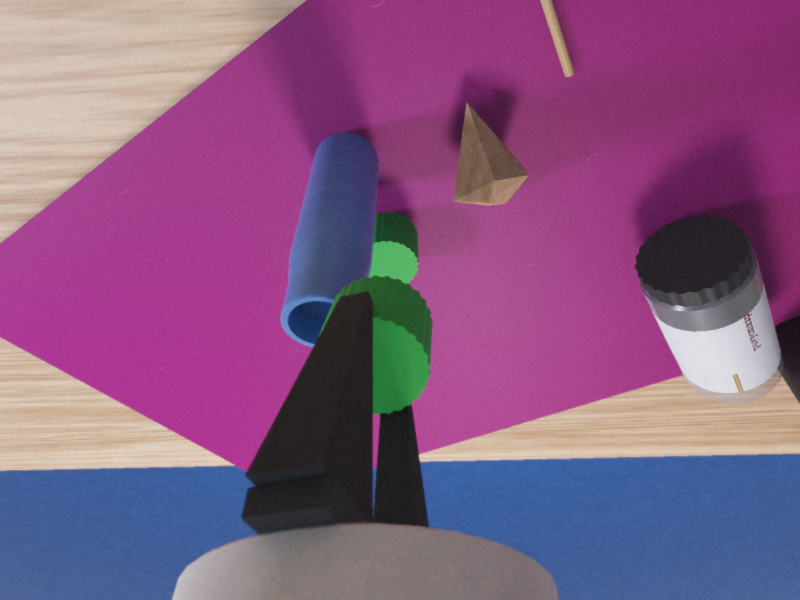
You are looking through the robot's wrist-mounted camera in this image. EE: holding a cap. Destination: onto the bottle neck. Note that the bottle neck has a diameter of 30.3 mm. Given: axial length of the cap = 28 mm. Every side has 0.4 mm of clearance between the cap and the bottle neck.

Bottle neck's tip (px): [320, 324]
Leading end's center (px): [381, 321]
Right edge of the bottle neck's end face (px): [359, 328]
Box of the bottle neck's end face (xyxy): [281, 297, 359, 348]
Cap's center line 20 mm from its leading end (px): [373, 353]
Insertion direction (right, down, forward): [0.01, -0.71, 0.71]
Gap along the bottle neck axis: 0.0069 m
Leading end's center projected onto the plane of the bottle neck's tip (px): [381, 308]
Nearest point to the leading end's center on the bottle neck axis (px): [318, 338]
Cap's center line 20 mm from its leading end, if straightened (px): [378, 367]

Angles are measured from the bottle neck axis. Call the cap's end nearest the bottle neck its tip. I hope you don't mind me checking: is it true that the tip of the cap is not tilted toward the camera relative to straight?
Yes

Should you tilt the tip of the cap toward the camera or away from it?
toward

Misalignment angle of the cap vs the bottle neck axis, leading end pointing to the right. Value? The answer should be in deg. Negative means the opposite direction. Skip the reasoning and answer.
6.7

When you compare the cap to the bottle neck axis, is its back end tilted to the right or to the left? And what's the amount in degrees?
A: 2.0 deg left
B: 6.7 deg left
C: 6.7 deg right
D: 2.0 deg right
B

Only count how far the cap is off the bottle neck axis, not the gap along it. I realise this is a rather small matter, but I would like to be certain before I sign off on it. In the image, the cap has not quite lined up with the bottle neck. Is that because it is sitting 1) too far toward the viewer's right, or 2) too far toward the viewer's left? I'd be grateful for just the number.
1

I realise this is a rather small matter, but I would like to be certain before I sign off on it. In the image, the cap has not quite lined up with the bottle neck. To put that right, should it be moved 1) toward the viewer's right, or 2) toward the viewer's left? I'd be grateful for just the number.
2

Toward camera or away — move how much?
12.2 mm away from the camera.

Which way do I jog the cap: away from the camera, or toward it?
away
